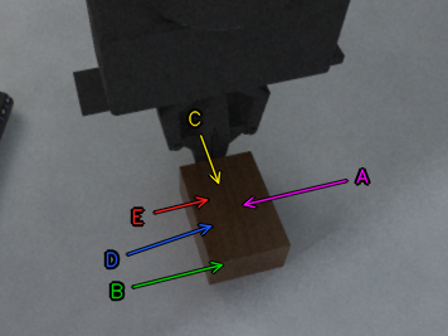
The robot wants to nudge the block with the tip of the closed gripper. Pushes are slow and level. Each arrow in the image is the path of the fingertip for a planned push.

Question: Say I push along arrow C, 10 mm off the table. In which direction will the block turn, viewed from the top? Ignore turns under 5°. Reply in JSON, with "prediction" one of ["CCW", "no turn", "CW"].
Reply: {"prediction": "no turn"}
